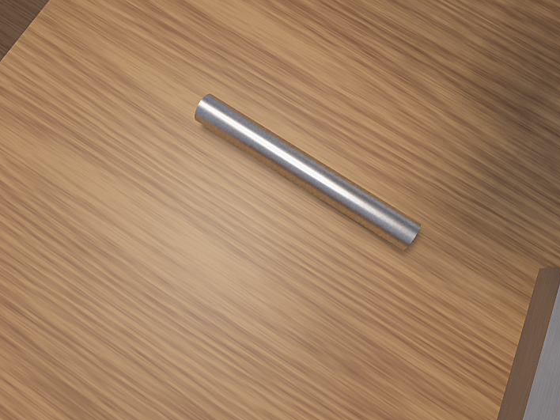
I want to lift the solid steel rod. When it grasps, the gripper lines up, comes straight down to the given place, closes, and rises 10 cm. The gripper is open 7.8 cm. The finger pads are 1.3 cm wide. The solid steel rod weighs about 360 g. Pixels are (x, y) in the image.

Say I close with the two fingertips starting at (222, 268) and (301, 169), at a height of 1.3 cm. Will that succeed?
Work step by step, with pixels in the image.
Way in: a finger hits the solid steel rod at (311, 170).
Answer: No
